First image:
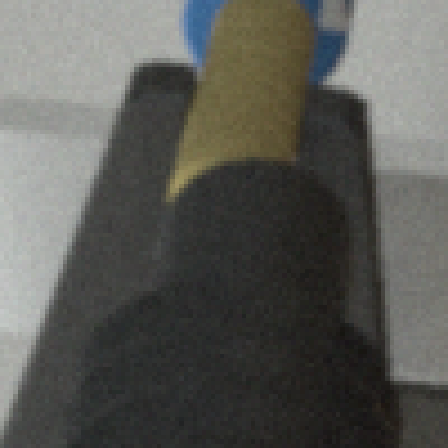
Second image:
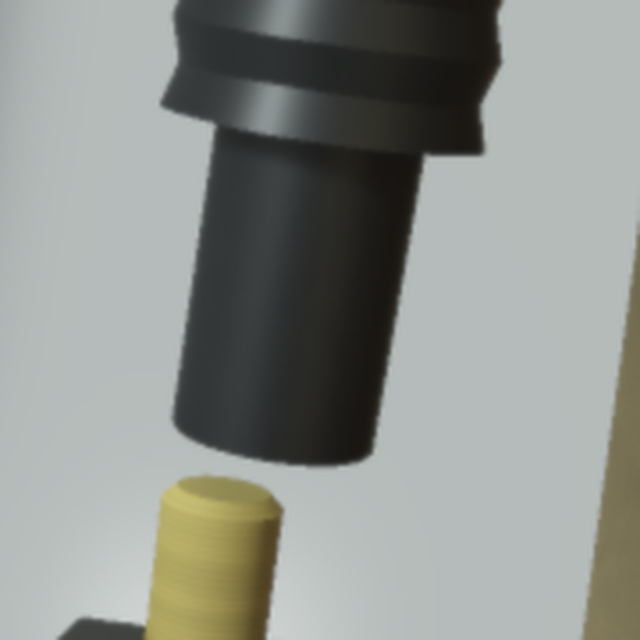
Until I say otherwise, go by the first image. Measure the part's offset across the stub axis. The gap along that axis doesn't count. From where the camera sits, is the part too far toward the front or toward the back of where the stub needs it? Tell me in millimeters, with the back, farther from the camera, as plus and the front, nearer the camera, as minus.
-0.7 mm
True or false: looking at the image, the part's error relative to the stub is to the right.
True
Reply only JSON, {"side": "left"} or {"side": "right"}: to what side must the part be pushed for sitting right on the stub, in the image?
{"side": "left"}
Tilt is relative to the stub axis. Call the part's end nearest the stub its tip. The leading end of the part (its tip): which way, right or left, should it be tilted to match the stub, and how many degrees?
Right, 2°
